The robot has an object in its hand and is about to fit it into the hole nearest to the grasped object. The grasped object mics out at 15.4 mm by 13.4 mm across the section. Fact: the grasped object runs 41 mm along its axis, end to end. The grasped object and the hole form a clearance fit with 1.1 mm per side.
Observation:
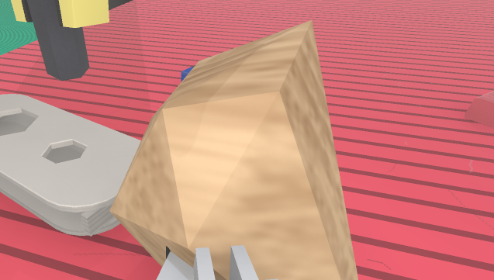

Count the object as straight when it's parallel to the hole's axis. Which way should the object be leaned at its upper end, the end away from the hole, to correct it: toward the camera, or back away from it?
Back away from it
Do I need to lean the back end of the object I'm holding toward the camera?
No.
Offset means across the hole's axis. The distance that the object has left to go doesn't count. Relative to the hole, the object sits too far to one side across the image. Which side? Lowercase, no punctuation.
right
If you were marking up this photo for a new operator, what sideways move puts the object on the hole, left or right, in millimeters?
Left, 8 mm
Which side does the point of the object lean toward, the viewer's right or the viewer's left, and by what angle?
The viewer's right, 2°
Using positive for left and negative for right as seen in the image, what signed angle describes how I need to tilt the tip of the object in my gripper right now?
2°
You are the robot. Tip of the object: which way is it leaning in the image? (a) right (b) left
a
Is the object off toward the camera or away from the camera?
away from the camera
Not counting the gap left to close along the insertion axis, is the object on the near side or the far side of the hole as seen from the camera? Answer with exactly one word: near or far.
far
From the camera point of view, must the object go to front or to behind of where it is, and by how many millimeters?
To front, 6 mm
